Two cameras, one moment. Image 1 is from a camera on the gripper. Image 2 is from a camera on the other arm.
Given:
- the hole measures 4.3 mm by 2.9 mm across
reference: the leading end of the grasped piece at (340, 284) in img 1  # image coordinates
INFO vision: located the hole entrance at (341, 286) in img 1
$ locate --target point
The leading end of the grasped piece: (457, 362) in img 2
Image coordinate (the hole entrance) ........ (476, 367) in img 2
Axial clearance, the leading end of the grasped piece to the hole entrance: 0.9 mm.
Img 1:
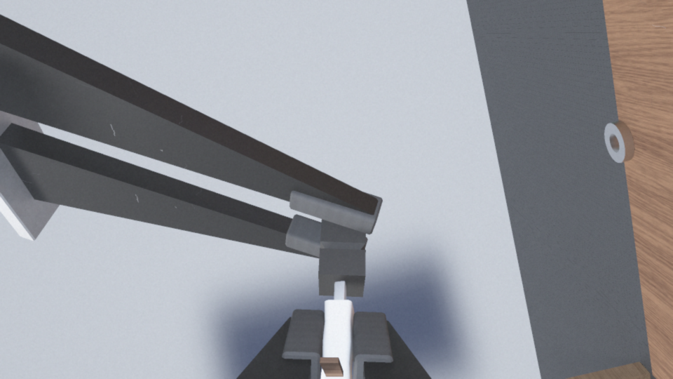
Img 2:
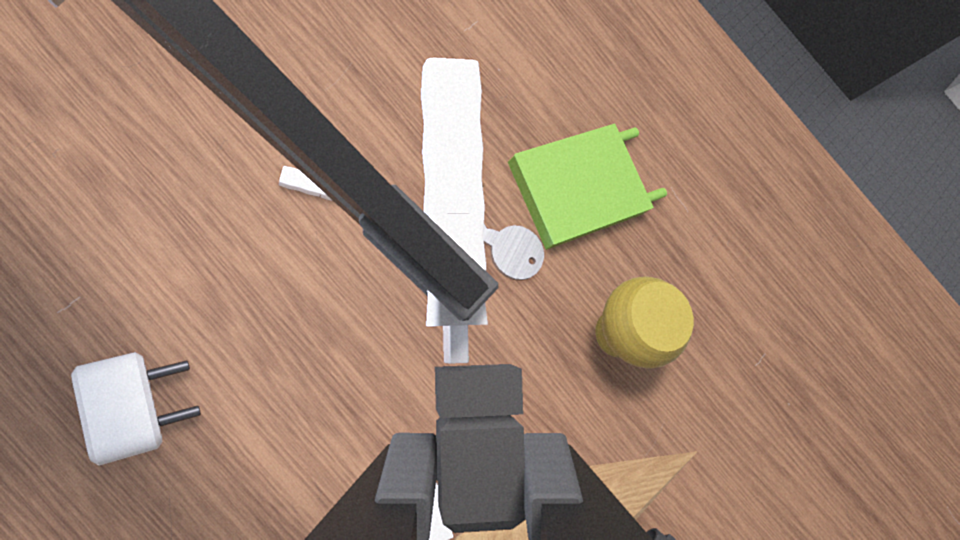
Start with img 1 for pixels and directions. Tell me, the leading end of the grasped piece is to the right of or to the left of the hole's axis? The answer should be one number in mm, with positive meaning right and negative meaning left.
-0.2
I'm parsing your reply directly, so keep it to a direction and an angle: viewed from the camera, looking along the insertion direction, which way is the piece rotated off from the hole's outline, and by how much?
counterclockwise 7°
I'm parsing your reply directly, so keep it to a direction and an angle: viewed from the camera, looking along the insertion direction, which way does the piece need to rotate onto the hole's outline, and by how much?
clockwise 7°
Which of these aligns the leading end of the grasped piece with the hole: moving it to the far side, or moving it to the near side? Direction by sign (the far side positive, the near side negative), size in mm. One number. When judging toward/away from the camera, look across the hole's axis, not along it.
2.9
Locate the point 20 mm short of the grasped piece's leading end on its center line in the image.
(337, 370)
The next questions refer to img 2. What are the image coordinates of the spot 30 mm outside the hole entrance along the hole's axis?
(471, 175)
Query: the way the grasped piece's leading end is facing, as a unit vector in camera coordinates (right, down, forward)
[0.03, 1.00, -0.06]
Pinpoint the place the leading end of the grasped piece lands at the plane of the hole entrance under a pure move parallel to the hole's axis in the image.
(457, 368)
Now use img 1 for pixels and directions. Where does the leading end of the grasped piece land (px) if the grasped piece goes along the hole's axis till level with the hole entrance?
(340, 280)
